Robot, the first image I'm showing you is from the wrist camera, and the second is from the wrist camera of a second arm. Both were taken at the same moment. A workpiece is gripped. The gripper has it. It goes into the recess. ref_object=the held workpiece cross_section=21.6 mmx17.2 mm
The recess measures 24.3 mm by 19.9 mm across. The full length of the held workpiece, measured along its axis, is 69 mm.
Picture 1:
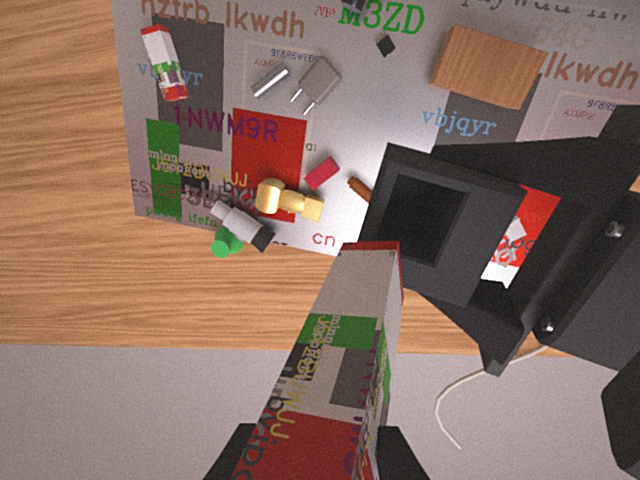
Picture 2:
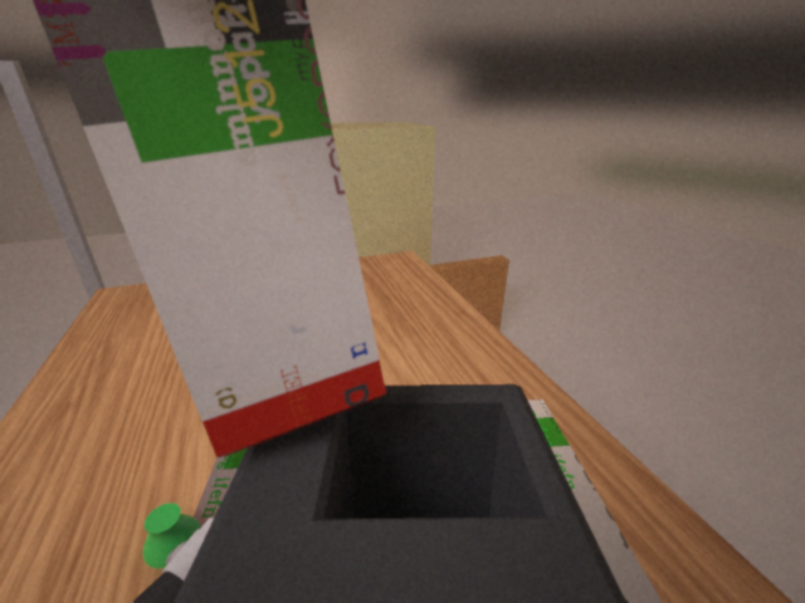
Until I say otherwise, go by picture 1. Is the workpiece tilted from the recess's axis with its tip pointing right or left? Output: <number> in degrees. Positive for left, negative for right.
-6

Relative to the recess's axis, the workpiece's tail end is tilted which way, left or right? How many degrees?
6 deg left

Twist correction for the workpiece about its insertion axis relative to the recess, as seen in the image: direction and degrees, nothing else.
clockwise 23°

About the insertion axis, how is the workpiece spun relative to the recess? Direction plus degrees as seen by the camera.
CCW 23°

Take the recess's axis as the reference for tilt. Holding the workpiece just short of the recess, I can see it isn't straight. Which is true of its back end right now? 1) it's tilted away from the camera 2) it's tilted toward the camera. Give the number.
1

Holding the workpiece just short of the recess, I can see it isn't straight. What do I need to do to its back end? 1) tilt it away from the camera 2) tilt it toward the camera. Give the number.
2

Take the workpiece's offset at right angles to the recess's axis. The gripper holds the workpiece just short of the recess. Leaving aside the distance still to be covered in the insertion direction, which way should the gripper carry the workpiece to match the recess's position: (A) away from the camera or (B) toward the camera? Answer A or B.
B

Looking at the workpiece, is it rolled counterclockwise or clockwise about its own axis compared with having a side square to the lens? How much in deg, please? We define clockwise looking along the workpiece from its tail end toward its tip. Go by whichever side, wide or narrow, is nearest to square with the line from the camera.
19 deg counterclockwise
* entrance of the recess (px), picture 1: (416, 221)
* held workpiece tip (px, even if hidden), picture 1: (374, 268)
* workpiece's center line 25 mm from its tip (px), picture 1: (358, 323)
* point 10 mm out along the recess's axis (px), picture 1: (418, 233)
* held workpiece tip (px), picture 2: (298, 397)
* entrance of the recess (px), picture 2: (429, 444)
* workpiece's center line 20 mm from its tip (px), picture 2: (259, 265)
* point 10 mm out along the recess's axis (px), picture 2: (431, 380)
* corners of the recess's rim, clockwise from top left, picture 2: (345, 398), (502, 397), (548, 510), (322, 513)
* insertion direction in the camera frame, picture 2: [0.00, 0.92, 0.39]
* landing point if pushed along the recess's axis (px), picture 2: (299, 409)
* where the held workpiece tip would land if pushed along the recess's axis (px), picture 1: (374, 265)

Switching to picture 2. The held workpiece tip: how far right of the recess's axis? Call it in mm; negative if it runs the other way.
-17.5

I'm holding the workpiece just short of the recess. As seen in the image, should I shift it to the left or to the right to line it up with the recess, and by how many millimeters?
To the right, 17.5 mm

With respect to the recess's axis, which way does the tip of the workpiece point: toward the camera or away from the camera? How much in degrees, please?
4 deg toward

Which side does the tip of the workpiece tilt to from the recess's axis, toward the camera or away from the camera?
toward
